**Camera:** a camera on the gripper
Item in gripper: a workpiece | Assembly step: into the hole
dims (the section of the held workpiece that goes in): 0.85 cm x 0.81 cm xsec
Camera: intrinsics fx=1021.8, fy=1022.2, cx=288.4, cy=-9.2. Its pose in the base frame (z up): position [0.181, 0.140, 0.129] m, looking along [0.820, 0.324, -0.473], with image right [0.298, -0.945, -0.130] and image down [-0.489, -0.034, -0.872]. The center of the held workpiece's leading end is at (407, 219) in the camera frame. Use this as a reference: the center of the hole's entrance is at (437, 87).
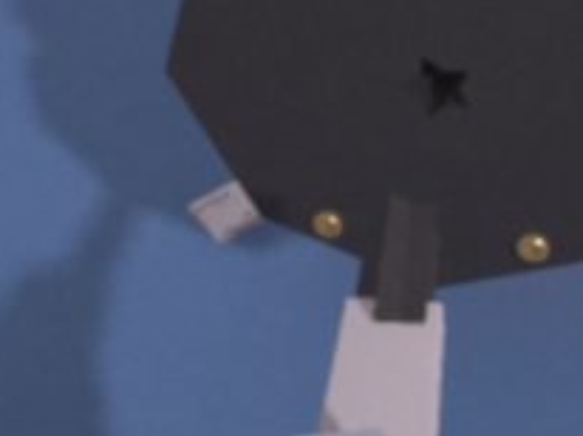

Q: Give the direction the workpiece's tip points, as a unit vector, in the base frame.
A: [0.99, 0.11, 0.00]
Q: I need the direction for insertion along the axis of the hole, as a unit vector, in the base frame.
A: [1.00, 0.00, 0.00]
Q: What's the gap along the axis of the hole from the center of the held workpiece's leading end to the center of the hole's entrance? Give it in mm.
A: 28.7 mm
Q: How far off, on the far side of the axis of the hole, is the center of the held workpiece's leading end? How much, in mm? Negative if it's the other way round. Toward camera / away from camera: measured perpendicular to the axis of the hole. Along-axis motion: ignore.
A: -2.0
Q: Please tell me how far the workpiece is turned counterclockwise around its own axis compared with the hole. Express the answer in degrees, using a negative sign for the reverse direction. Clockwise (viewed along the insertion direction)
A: -0.5
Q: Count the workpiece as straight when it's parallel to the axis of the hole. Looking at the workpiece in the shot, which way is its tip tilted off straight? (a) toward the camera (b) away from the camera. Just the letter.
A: b
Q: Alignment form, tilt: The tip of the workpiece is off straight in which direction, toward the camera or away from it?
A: The tip is off straight by 2.0° away from the camera.
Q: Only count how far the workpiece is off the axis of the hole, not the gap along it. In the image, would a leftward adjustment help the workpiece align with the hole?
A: Yes
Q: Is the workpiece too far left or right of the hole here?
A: right
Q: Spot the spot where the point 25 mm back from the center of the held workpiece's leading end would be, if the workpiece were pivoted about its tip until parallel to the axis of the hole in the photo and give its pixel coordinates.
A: (353, 396)
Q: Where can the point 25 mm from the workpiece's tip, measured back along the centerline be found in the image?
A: (383, 399)
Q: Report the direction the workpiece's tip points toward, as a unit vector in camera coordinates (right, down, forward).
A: [0.19, -0.49, 0.85]
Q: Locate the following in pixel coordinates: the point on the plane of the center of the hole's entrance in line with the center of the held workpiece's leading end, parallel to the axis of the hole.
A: (449, 79)
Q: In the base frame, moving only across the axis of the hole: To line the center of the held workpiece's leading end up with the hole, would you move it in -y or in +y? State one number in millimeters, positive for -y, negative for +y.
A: -1.8
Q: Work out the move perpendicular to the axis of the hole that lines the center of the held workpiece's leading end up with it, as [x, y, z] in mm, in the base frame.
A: [0.0, 1.8, -1.5]
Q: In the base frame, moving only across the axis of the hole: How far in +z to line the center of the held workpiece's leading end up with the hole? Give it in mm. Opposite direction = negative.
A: -1.5
